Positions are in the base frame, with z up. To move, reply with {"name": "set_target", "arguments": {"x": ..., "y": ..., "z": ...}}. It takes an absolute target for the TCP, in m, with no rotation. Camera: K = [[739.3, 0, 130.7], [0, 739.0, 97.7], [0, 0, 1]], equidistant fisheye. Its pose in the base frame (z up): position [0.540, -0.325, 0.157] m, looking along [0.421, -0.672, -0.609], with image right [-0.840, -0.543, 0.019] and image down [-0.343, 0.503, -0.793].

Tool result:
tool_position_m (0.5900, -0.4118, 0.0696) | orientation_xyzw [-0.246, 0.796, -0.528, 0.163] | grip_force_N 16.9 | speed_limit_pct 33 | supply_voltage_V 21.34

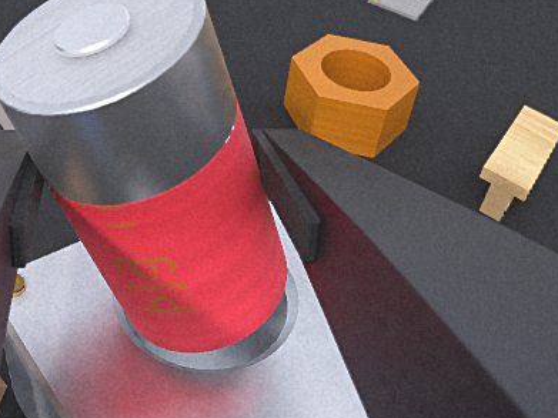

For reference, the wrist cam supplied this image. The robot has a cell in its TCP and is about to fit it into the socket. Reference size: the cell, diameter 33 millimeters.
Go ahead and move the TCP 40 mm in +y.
{"name": "set_target", "arguments": {"x": 0.5900, "y": -0.3718, "z": 0.0696}}
